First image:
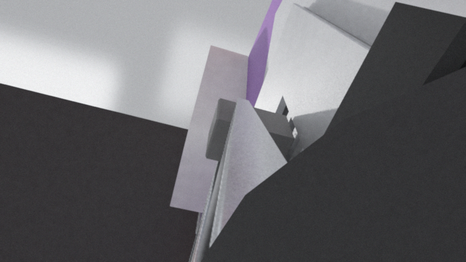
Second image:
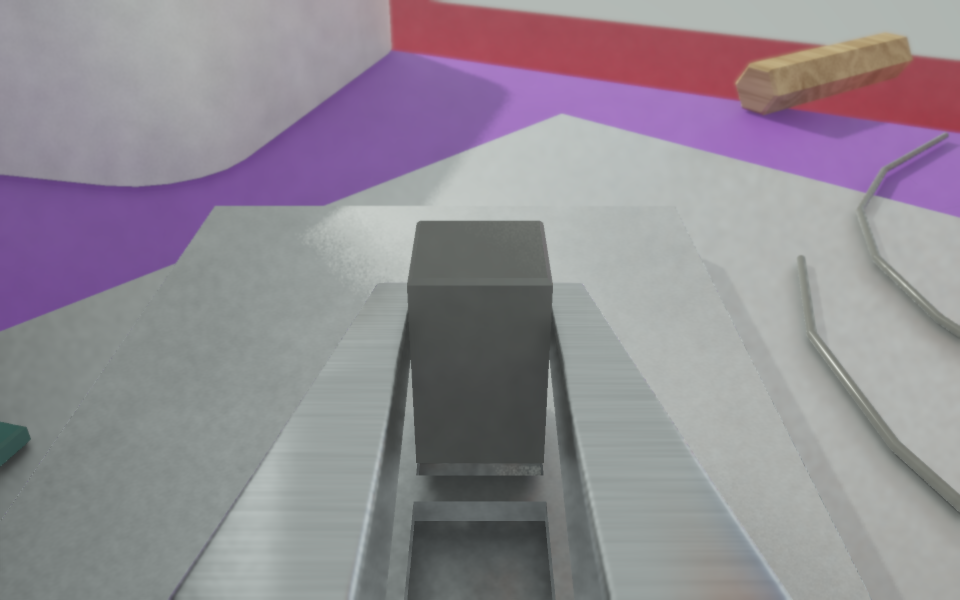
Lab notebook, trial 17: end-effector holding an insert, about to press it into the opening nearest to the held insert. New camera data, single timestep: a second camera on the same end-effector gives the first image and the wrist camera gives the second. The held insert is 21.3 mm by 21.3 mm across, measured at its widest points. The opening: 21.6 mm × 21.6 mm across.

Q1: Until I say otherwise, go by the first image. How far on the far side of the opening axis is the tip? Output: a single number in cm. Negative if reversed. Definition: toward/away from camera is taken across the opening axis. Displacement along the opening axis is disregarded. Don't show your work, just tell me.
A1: 0.01
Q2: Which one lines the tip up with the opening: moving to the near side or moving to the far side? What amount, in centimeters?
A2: near side, 0.01 cm
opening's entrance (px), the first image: (286, 145)
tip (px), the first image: (282, 144)
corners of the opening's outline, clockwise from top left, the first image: (291, 116), (299, 139), (281, 176), (275, 150)
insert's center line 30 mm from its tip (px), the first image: (223, 129)
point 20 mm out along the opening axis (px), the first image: (247, 136)
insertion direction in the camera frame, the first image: [0.96, 0.24, 0.14]
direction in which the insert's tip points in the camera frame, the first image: [0.96, 0.24, 0.14]
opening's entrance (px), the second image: (479, 433)
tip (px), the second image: (479, 425)
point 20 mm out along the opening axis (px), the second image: (479, 341)
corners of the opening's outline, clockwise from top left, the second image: (423, 397), (536, 397), (543, 475), (416, 475)
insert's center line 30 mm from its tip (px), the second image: (479, 279)
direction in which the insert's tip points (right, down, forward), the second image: [0.00, 0.86, 0.51]
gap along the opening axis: 0.19 cm
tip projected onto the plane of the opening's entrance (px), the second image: (479, 433)
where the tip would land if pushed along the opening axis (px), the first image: (286, 145)
